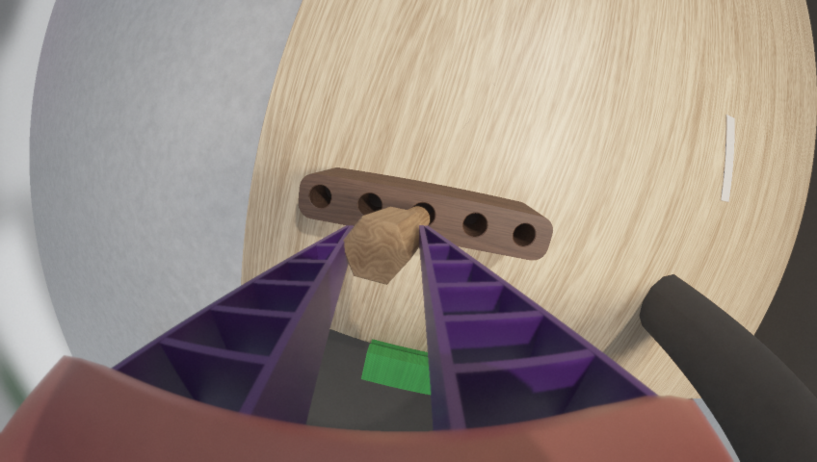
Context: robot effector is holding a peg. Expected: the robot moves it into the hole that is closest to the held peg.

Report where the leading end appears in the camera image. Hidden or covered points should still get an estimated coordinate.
(418, 218)
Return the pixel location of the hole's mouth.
(422, 214)
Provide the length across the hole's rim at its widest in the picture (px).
25 px
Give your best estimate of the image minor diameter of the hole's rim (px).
24 px
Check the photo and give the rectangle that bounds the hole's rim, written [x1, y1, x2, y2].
[410, 202, 435, 226]
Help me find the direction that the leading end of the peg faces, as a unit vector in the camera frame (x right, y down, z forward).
[0.20, -0.19, 0.96]
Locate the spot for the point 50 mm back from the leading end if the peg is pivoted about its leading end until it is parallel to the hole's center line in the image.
(412, 244)
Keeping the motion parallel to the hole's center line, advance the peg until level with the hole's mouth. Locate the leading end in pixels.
(418, 213)
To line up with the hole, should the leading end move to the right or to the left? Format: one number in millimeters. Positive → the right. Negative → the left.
+2
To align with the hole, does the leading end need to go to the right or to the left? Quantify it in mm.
right, 2 mm
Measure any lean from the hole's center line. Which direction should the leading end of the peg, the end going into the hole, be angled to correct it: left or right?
left
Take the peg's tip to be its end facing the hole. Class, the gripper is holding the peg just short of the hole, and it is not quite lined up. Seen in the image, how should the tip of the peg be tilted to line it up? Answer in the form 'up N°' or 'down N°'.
up 6.5°
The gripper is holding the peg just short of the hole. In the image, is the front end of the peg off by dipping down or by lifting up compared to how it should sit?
down
